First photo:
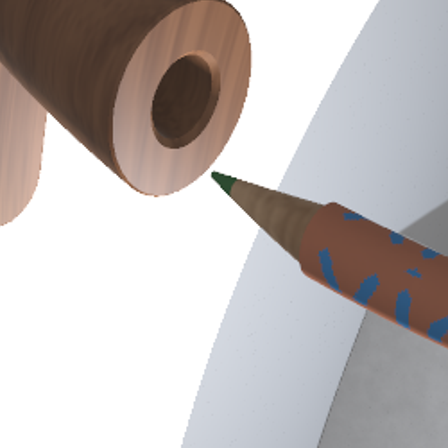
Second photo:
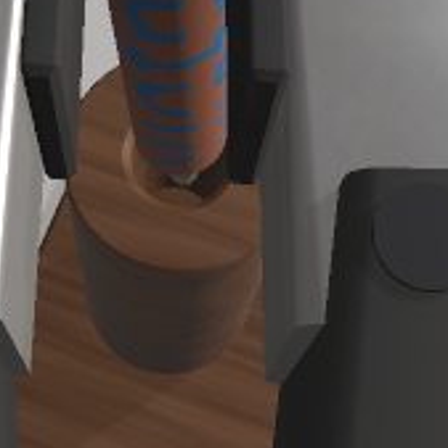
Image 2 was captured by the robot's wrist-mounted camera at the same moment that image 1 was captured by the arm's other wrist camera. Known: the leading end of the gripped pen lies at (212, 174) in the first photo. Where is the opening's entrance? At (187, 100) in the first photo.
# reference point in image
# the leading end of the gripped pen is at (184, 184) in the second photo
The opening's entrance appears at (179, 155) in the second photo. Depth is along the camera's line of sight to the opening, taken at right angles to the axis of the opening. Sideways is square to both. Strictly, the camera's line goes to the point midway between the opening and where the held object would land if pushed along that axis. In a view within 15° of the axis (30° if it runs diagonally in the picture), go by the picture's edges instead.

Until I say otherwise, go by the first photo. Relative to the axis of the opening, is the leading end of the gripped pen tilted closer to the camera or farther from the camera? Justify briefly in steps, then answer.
Leading end at (212, 174)
20 mm back along its center line: (347, 253)
If it were straight, that would be at (348, 259)
The difference has a component of 3.7 px closer to the camera
At about 3.66 px/mm, that's 3.7 / 3.66 = 1.0 mm
Its rear end leans asin(1.0 / 20) = 3° that way, so its leading end points farther from the camera
Answer: Farther

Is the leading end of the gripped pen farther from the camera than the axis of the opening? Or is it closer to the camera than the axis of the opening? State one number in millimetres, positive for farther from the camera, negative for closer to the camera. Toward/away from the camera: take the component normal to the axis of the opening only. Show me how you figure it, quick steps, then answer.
The first photo: leading end at (212, 174), opening at (187, 100)
The second photo: leading end at (184, 184), opening at (179, 155)
Let g be the gap along the axis, d the offset away from the first photo's camera, and s the offset downward in the first photo
s ≈ 5.6 mm
In the first photo it looks 6.5 mm out along the axis: 0.78 g + 0.63 d - 0.02 s = 6.5
In the second photo it looks 0.8 mm across the axis (right is positive): 0.68 d + 0.73 s = 0.8
Solving: g = 12.4 mm, d = -4.8 mm
Answer: -4.8

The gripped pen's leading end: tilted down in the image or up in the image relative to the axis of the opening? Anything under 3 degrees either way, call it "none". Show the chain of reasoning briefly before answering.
Leading end at (212, 174)
20 mm back along its center line: (347, 253)
If it were straight, that would be at (348, 259)
The difference has a component of 5.4 px up in the image
At about 9.4 px/mm, that's 5.4 / 9.4 = 0.6 mm
Its rear end leans asin(0.6 / 20) = 2° that way, so its leading end points down in the image
Answer: none

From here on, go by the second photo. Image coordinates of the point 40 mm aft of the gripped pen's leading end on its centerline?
(170, 27)

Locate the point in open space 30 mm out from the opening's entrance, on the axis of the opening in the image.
(188, 51)

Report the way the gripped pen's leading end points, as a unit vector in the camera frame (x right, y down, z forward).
[0.06, 0.46, 0.89]

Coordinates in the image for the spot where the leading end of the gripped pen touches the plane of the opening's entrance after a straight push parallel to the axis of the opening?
(181, 218)

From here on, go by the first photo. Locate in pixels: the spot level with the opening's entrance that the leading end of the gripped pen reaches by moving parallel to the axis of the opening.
(146, 125)
